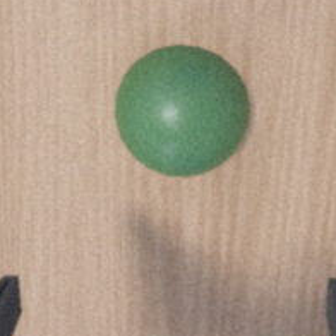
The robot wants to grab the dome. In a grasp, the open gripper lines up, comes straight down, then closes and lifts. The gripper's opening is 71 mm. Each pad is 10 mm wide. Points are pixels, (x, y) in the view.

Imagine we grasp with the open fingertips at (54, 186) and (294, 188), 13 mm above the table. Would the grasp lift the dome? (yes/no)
no
